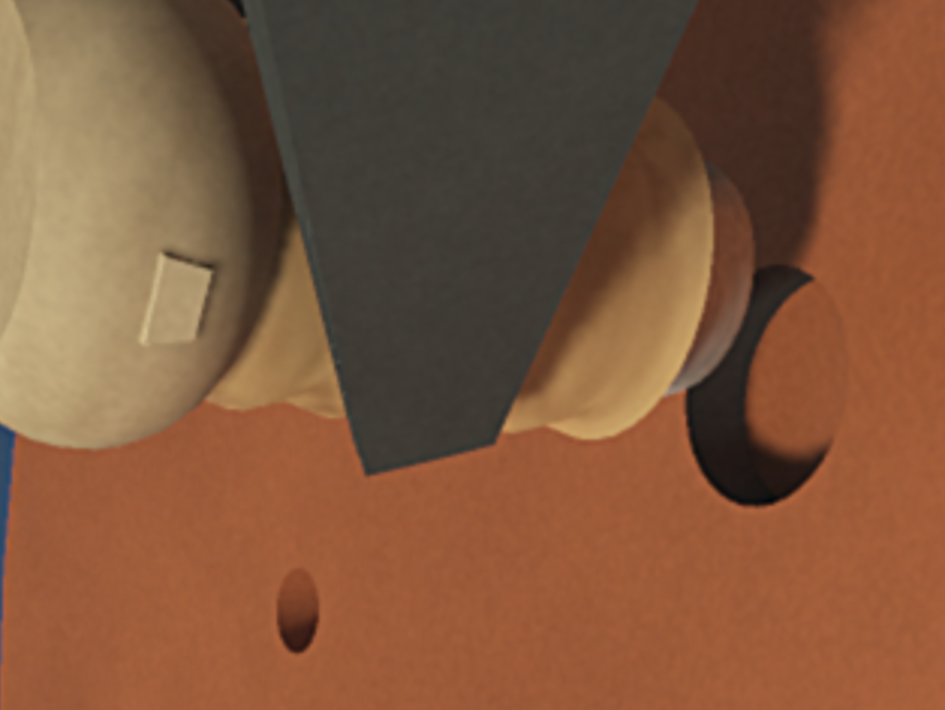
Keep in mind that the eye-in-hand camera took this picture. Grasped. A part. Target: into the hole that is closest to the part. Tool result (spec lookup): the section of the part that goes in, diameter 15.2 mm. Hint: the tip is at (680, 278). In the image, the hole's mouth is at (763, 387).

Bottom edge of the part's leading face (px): (663, 389)
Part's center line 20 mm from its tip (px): (425, 243)
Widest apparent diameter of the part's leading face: 227 px
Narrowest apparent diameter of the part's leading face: 135 px
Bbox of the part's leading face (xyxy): [614, 164, 753, 389]
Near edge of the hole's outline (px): (846, 400)
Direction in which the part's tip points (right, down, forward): [0.85, -0.05, 0.53]
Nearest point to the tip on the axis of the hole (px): (663, 375)
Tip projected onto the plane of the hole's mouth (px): (781, 294)

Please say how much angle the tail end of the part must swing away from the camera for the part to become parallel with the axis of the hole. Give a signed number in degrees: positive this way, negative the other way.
-1.0

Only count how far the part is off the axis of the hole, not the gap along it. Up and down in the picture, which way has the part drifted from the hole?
Up

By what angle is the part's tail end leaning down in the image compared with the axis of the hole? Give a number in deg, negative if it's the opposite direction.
0.5
